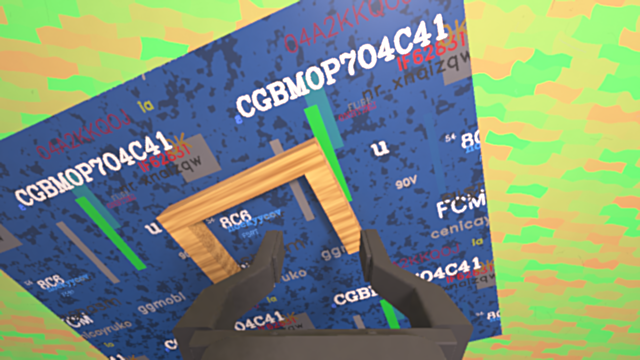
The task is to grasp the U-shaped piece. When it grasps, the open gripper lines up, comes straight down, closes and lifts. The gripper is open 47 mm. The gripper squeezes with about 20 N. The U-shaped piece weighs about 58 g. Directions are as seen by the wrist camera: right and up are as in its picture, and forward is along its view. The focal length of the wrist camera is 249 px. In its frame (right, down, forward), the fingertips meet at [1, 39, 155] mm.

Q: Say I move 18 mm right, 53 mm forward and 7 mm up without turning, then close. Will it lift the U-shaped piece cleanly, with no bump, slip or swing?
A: Yes
